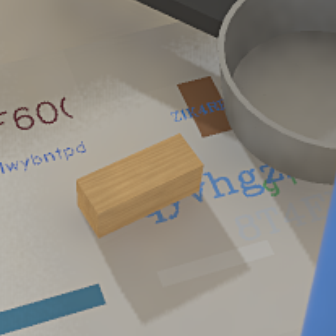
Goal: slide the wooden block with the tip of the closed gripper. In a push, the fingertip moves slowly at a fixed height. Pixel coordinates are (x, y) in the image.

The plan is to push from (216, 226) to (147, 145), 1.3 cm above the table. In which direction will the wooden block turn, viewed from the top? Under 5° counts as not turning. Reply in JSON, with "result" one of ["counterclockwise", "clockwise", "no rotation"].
{"result": "counterclockwise"}
